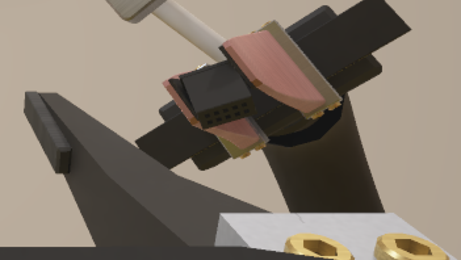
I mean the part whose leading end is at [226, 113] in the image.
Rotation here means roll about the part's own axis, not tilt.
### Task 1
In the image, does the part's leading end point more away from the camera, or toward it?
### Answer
Toward
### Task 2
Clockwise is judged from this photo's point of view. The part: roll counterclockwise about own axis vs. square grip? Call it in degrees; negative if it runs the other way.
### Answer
-18
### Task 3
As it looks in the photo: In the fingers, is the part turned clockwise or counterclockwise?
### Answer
Clockwise
